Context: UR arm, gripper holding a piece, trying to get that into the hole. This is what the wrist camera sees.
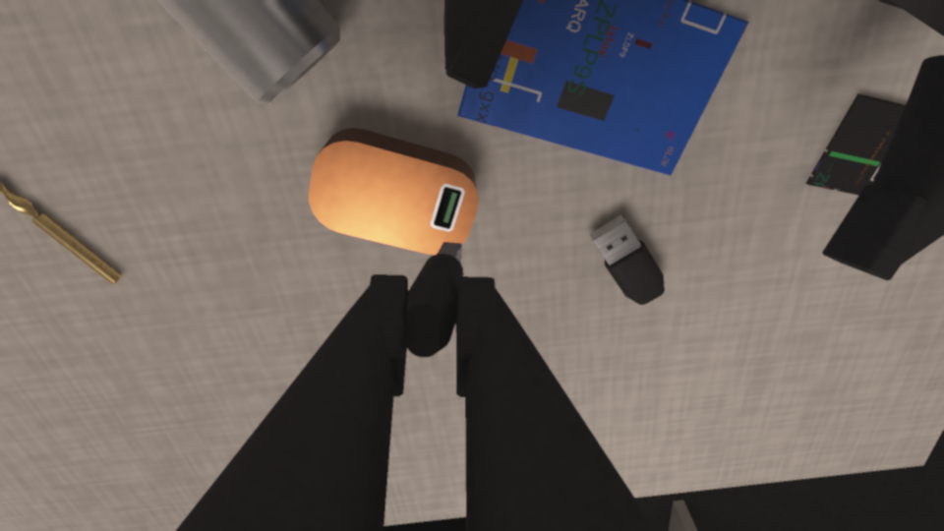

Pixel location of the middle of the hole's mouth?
(447, 208)
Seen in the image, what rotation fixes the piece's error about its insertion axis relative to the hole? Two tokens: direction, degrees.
clockwise 14.1
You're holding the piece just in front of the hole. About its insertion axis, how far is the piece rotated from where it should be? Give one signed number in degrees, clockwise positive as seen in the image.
-14.1°
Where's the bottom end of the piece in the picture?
(451, 266)
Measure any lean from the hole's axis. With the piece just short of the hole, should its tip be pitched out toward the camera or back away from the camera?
Out toward the camera
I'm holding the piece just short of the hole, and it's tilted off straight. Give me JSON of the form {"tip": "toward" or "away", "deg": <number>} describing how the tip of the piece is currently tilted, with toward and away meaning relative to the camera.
{"tip": "away", "deg": 10.7}
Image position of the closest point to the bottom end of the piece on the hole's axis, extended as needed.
(448, 264)
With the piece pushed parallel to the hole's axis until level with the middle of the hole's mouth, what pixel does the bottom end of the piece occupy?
(450, 210)
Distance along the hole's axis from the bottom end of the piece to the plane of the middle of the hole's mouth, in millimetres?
32.2 mm
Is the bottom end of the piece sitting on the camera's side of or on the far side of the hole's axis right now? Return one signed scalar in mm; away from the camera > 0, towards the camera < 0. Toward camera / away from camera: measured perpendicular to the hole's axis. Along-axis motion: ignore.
0.6
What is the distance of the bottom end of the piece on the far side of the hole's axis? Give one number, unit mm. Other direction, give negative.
0.6
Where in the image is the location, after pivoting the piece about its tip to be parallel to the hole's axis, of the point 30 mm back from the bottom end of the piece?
(453, 349)
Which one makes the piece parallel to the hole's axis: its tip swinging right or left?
Left
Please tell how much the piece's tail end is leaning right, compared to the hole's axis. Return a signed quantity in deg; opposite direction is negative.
-9.3
